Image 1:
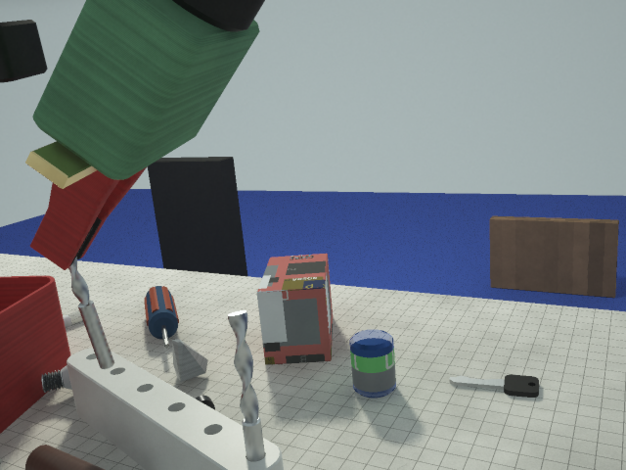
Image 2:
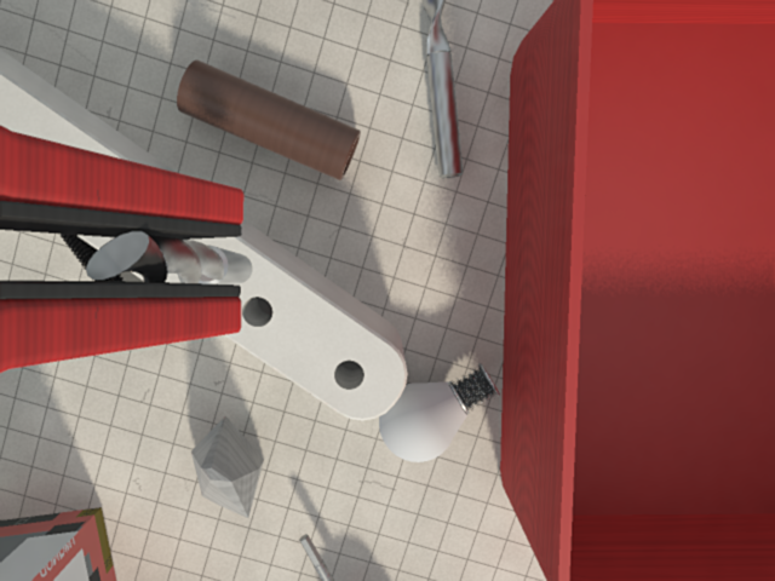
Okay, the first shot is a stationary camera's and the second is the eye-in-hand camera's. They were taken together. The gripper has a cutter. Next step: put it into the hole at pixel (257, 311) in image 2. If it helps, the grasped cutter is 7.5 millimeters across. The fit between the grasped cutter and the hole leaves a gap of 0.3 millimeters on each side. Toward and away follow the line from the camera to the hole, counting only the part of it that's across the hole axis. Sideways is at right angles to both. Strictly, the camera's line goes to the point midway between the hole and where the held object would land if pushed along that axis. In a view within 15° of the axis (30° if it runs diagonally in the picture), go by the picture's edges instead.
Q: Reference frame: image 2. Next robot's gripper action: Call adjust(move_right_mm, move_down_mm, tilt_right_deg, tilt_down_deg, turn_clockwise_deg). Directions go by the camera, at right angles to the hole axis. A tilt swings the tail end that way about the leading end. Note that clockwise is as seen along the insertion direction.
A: adjust(2.6, 12.3, -5, 6, 0)
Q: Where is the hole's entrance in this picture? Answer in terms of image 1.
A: (117, 371)
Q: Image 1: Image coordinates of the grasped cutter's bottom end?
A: (107, 366)
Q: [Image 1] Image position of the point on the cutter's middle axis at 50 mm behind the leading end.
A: (76, 279)
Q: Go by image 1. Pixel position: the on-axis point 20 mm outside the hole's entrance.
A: (111, 337)
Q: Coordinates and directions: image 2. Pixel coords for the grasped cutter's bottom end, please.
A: (237, 268)
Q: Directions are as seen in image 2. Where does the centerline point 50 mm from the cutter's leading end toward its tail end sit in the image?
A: (189, 263)
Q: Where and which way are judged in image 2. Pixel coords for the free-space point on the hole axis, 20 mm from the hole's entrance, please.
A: (239, 325)
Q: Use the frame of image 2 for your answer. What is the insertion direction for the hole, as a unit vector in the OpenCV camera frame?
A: [-0.02, -0.12, 0.99]
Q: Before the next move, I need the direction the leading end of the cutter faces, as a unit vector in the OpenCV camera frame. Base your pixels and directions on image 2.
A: [-0.10, -0.02, 0.99]
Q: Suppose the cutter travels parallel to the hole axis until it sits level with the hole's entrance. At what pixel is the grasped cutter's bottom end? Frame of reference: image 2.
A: (246, 265)
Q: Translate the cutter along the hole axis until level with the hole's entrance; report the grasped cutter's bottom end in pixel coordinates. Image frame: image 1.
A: (111, 382)
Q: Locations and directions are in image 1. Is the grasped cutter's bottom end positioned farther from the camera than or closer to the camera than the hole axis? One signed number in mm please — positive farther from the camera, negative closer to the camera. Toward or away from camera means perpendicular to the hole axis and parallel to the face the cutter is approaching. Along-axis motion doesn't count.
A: -11.8
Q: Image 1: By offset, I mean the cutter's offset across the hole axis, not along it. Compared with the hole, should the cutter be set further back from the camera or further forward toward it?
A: Further back
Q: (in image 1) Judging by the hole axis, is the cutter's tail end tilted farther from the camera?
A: no
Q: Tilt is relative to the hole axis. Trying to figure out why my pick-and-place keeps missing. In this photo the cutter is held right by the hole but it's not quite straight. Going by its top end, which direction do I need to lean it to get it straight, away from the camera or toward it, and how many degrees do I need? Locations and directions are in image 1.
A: Away from the camera, 2°
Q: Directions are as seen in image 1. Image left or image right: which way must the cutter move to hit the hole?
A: Image right
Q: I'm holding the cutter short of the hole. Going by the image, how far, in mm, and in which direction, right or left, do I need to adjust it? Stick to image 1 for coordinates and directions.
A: 4.4 mm, right
